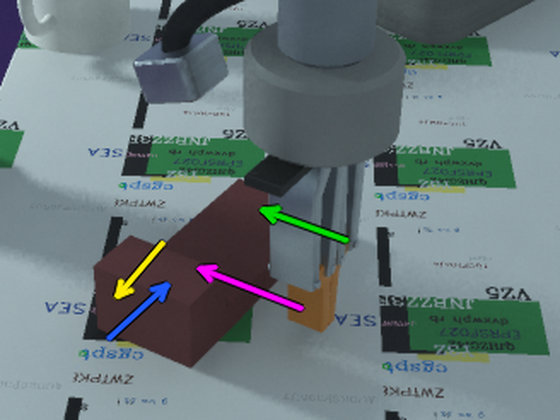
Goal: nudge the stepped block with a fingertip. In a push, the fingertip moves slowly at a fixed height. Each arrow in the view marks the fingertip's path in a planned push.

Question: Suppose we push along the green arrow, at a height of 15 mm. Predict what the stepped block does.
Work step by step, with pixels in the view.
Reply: The push goes from [346, 240] to [263, 210].
In the view, it goes mostly left.
The center of mass is at [203, 271].
The push's line passes above the center of mass.
Pushing left, above the center of mass, turns it counterclockwise.
Answer: It slides, and turns counterclockwise by about 25° (seen from above).
